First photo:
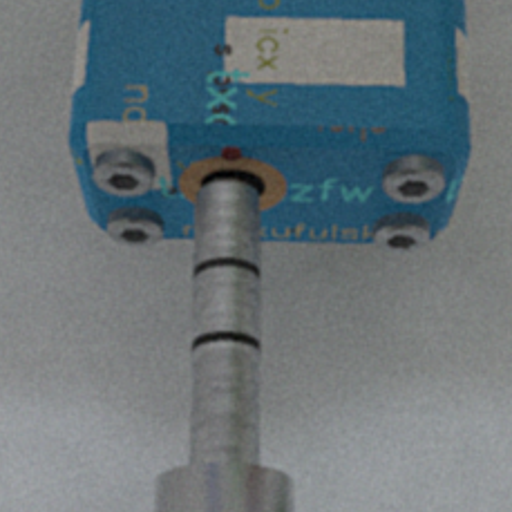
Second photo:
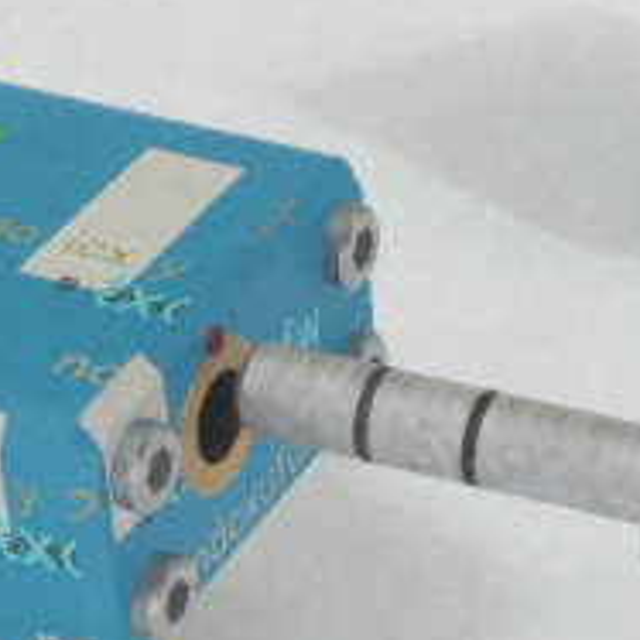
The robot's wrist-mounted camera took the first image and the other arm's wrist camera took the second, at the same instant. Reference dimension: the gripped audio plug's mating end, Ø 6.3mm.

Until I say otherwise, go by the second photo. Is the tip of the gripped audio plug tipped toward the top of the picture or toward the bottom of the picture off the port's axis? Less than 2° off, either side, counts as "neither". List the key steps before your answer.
Tip at (249, 385)
20 mm back along its center line: (530, 449)
If it were straight, that would be at (527, 453)
The difference has a component of 5.5 px toward the top of the picture
At about 15.67 px/mm, that's 5.5 / 15.67 = 0.4 mm
Its tail end leans asin(0.4 / 20) = 1° that way, so its tip points toward the bottom of the picture
Answer: neither
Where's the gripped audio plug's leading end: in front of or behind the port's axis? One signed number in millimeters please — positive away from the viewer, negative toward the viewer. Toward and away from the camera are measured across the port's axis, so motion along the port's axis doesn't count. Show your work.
The second photo: tip at (249, 385), port at (220, 416)
The first photo: tip at (227, 190), port at (233, 186)
Let g be the gap along the axis, d the offset away from the second photo's camera, and s the offset downward in the second photo
s ≈ -2.5 mm
In the second photo it looks 1.3 mm out along the axis: 0.9 g + 0.44 d = 1.3
In the first photo it looks -0.5 mm across the axis (right is positive): 0.81 d - 0.59 s = -0.5
Solving: g = 2.6 mm, d = -2.4 mm
Answer: -2.4
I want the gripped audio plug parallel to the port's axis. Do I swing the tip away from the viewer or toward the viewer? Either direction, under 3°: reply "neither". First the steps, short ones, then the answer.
If it were straight, the gripped audio plug would be seen about 64° from end-on
It's seen about 65° from end-on
Its tail end leans 65 - 64 = 1° away from the viewer, so its tip points toward the viewer
Answer: neither
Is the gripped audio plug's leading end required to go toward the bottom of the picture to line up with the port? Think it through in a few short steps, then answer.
Tip at (249, 385), port at (220, 416)
Gap along the axis ≈ 2.7 mm
Pushed straight in, it lands at (213, 376)
Its miss has a component of 37.5 px toward the top of the picture
Scale that way ≈ 15.09 px/mm
Offset = 37.5 / 15.09 = 2.5 mm
Answer: Yes
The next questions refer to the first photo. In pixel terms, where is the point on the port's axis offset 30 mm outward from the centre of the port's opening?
(221, 467)
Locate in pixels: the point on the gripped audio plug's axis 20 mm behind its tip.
(225, 380)
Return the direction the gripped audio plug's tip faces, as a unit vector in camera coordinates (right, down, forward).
[0.00, -0.94, 0.34]
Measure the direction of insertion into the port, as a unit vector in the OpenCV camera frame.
[0.03, -0.94, 0.33]
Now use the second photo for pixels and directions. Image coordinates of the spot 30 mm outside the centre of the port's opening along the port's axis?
(635, 521)
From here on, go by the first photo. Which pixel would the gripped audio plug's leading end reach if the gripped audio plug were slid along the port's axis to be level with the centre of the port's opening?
(228, 167)
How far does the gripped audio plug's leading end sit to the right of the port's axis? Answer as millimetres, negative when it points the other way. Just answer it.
-0.5
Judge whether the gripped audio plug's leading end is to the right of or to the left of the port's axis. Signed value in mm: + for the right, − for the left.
-0.5
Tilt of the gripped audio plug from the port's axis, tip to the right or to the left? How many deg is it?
2° left
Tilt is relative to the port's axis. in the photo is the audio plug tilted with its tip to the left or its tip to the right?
left
